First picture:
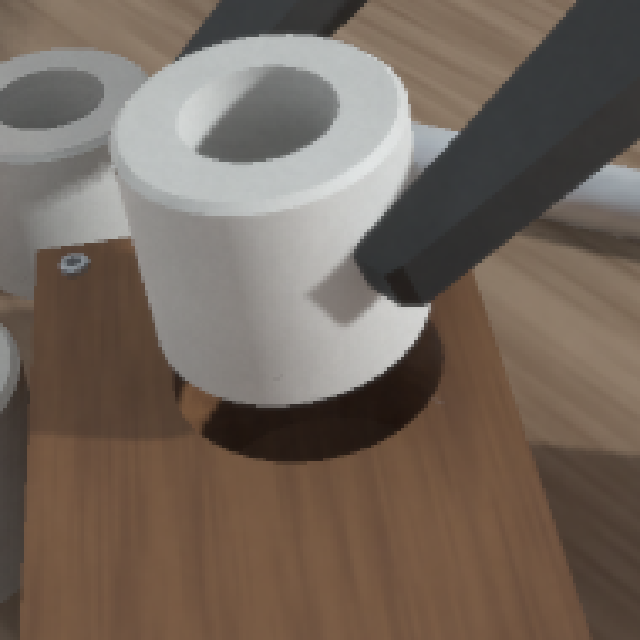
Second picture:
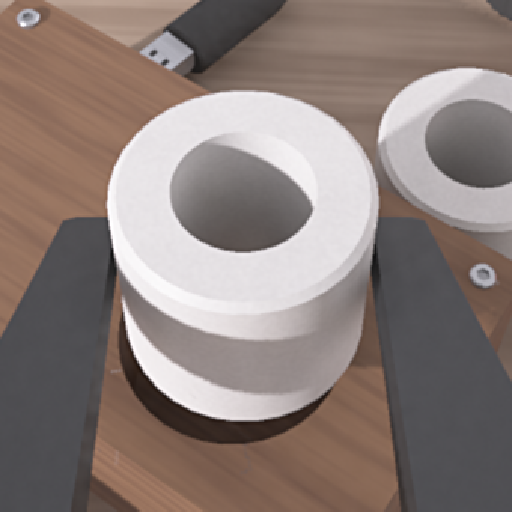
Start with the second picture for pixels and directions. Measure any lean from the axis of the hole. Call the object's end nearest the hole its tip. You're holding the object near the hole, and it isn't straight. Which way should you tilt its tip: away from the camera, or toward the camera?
away
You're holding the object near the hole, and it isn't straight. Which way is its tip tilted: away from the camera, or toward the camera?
toward
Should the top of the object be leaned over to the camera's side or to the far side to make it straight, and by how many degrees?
To the camera's side, 3 degrees.
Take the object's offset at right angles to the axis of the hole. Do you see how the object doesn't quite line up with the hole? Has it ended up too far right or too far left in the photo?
It's ended up too far right.
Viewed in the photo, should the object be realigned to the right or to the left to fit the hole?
Left
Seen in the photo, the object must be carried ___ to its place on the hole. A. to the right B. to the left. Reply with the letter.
B
